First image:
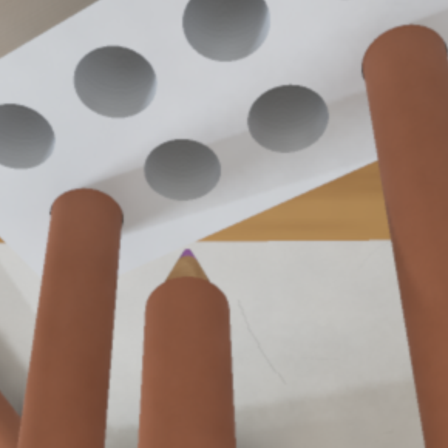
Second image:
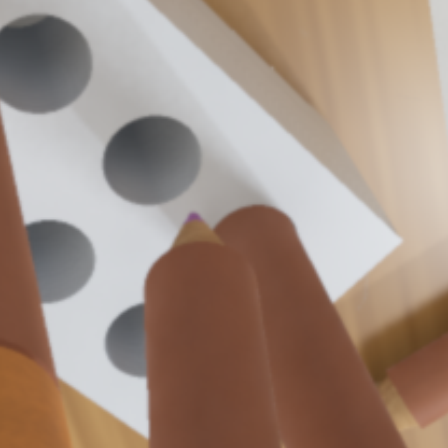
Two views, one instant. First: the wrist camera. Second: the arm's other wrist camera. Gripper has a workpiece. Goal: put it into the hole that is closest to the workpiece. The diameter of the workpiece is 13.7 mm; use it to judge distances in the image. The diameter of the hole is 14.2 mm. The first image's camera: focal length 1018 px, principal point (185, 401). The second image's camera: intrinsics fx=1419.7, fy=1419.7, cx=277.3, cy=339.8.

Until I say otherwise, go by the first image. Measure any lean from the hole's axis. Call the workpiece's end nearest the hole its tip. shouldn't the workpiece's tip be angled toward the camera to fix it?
yes

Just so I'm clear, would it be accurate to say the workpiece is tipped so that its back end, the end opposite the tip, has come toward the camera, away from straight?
Yes

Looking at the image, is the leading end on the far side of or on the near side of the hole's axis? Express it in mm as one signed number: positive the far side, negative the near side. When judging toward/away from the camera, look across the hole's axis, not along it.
2

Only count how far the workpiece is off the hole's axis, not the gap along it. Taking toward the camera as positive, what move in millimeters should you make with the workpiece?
2 mm

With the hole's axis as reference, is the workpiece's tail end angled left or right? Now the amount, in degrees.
right, 0.4°
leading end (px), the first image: (187, 251)
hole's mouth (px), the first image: (182, 170)
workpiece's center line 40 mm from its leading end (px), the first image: (187, 408)
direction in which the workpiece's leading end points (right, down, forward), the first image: [0.00, -0.68, 0.73]
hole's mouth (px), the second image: (152, 161)
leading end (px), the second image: (193, 216)
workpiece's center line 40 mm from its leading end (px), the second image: (211, 410)
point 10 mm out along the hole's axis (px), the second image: (165, 195)
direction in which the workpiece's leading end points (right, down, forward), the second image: [-0.10, -0.59, 0.80]
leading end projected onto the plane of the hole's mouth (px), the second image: (166, 149)
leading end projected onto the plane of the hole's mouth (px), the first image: (188, 180)
